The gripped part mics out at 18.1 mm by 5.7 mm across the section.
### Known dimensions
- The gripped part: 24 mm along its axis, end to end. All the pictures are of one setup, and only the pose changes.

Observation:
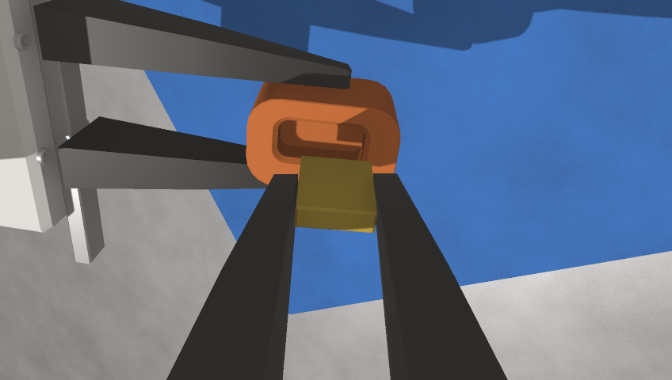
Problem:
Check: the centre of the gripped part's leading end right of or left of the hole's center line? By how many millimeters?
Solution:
Right, 4.2 mm

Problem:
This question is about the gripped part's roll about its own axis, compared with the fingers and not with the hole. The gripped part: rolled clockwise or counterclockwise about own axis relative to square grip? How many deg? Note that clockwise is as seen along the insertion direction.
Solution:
Clockwise, 5.9°

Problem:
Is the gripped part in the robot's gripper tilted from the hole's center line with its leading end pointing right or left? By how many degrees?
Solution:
Left, 1.2°

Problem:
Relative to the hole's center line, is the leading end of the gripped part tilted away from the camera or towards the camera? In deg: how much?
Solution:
Towards, 1.9°

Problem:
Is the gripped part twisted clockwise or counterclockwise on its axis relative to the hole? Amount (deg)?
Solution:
Counterclockwise, 0.5°

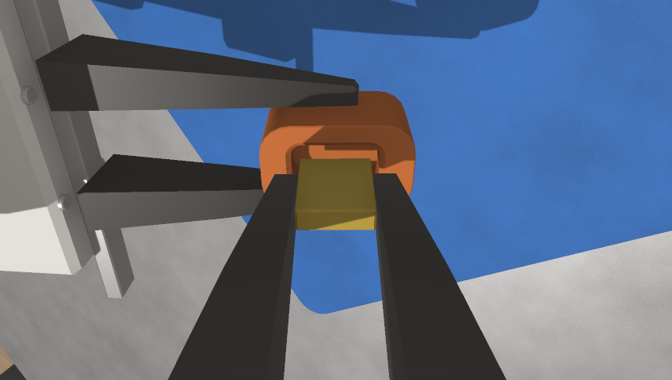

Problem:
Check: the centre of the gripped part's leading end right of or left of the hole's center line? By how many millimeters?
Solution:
0.0 mm

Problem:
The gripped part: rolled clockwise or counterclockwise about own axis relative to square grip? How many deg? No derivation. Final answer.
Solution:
0.0°

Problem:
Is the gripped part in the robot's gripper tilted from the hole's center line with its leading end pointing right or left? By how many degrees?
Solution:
0.0°

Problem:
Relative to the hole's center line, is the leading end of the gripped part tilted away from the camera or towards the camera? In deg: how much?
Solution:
0.0°

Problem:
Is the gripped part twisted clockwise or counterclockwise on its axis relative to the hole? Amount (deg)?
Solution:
0.0°

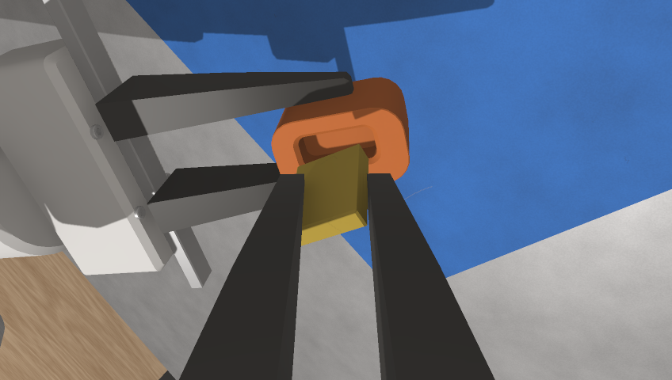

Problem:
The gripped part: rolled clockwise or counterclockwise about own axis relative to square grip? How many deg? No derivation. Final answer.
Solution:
Counterclockwise, 27.7°

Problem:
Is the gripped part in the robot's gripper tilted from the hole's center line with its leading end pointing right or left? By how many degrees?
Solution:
Left, 4.0°

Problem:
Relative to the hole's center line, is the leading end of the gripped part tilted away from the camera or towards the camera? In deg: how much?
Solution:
Towards, 8.9°

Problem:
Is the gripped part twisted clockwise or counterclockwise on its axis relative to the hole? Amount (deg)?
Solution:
Counterclockwise, 13.4°

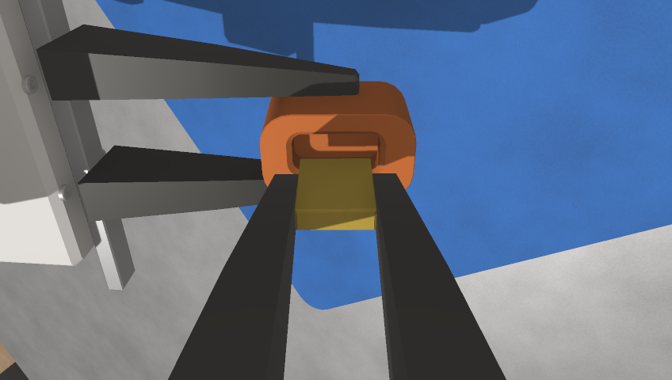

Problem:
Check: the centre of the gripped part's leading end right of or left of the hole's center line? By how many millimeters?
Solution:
Left, 0.2 mm

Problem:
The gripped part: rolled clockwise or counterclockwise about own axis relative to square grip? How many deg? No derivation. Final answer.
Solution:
0.0°

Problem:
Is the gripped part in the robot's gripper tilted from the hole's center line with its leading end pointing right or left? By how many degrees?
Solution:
Left, 0.1°

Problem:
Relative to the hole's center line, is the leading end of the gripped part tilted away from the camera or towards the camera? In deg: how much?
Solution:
0.0°

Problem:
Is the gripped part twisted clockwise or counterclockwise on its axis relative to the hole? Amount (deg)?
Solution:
0.0°
